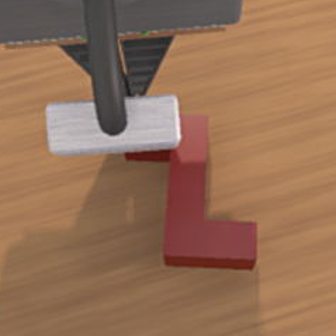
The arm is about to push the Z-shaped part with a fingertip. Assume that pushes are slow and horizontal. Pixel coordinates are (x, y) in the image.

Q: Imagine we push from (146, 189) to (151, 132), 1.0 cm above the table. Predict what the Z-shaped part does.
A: It slides, and turns clockwise by about 10° (seen from above).
